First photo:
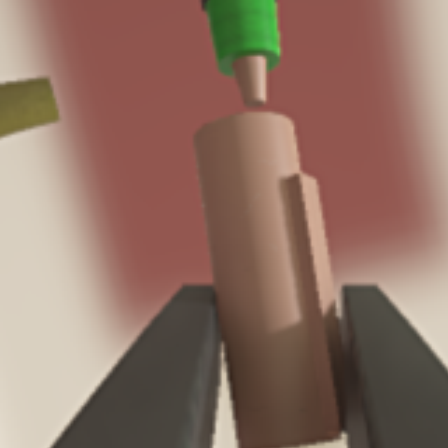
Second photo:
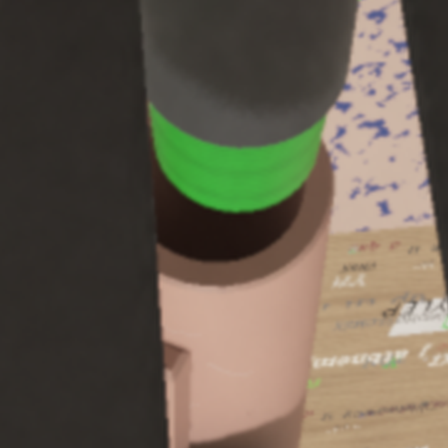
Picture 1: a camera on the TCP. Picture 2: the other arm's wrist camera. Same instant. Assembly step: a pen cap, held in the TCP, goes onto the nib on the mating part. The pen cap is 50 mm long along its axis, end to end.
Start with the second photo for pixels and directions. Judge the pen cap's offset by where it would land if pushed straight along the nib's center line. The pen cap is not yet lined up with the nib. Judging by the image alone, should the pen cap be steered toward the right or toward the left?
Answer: Toward the right
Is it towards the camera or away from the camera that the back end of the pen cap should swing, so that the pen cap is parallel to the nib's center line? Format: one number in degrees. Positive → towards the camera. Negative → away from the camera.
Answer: 0
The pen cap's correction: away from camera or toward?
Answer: Toward the camera.
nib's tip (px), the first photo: (254, 103)
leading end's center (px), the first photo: (242, 131)
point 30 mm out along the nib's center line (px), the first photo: (282, 288)
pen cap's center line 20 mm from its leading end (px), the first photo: (261, 255)
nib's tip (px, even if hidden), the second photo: (233, 183)
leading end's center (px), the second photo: (214, 179)
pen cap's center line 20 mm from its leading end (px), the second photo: (210, 300)
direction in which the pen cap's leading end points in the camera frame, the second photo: [-0.01, -0.56, -0.83]
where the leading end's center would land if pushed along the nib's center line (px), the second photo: (216, 148)
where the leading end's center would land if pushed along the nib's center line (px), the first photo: (238, 103)
